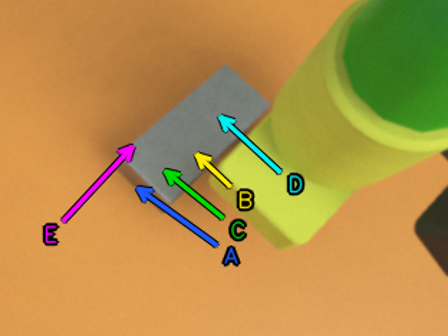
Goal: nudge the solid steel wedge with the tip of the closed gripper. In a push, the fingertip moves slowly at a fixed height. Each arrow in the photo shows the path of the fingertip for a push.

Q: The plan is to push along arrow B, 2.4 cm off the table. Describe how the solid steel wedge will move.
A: It slides along with almost no turn.
